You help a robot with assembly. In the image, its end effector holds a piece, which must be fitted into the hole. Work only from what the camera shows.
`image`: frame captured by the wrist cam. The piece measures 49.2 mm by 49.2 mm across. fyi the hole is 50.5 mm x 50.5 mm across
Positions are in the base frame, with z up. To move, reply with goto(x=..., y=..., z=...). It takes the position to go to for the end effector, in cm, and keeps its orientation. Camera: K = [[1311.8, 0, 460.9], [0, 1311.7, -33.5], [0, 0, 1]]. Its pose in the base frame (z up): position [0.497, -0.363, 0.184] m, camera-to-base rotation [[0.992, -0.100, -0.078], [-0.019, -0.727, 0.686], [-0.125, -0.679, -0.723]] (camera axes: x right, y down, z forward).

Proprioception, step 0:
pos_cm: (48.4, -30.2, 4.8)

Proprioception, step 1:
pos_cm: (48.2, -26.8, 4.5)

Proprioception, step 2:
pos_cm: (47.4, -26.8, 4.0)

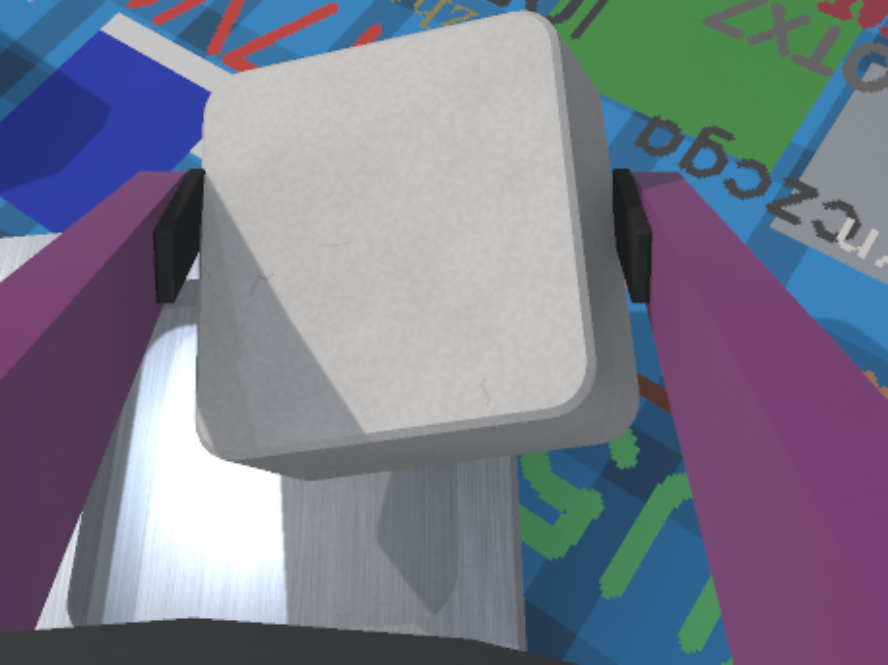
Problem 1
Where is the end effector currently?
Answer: (47.4, -26.8, 4.0)
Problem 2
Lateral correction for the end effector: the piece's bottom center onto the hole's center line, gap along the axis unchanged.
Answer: goto(x=44.8, y=-28.2, z=4.0)
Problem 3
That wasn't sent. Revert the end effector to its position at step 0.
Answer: goto(x=48.4, y=-30.2, z=4.8)
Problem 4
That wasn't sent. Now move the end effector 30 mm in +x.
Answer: goto(x=50.4, y=-26.8, z=4.0)
